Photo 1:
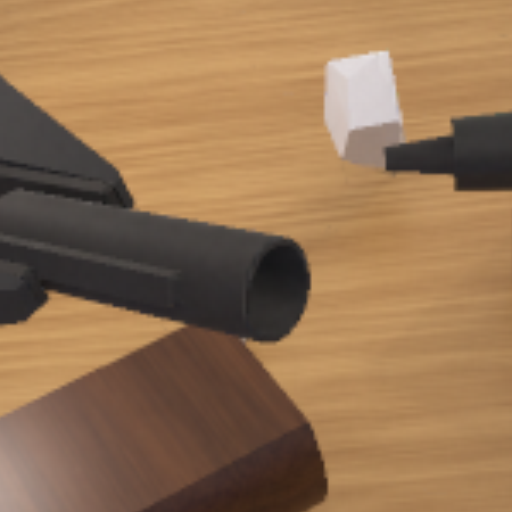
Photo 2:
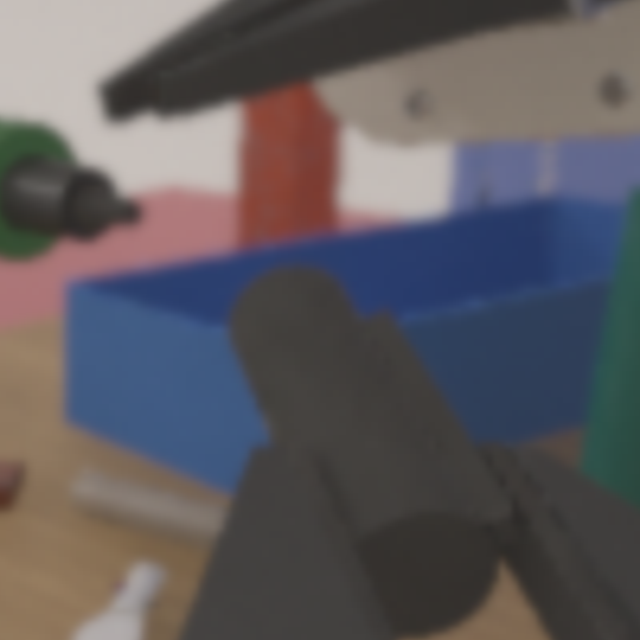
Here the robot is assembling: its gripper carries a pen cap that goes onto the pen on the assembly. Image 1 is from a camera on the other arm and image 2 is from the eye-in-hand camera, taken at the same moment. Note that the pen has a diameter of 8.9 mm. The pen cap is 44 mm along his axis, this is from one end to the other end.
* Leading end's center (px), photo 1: [278, 290]
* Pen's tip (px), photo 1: [385, 159]
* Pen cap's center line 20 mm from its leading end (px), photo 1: [149, 263]
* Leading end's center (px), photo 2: [287, 318]
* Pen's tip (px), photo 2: [134, 213]
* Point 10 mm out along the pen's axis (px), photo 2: [201, 226]
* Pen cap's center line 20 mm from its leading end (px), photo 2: [337, 418]
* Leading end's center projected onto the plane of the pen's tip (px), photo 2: [202, 297]
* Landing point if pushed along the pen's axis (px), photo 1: [391, 285]

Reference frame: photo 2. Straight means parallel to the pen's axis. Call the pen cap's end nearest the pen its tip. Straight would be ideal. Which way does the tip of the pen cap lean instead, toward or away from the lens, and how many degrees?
Away from the lens, 27°

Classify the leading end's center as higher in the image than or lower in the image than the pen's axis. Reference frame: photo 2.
Lower

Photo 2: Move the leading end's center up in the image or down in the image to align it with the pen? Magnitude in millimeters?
6.8 mm up

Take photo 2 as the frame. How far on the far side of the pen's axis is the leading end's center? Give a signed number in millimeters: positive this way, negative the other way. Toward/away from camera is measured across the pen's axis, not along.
12.1

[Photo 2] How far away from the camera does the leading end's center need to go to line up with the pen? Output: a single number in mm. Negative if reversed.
-12.1

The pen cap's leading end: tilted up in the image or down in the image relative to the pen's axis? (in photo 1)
Down

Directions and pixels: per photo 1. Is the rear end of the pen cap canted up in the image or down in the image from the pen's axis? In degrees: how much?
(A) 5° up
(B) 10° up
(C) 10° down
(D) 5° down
B
